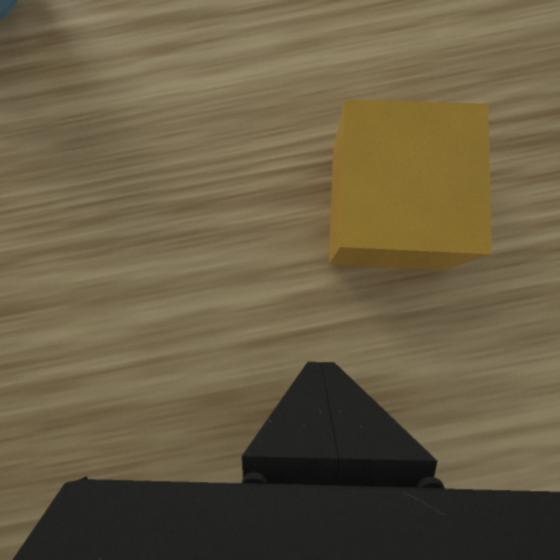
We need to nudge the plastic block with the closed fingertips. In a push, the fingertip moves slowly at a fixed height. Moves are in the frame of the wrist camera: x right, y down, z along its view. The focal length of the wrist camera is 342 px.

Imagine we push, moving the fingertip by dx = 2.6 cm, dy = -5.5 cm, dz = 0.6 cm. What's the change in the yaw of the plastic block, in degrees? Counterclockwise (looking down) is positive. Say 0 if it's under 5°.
0
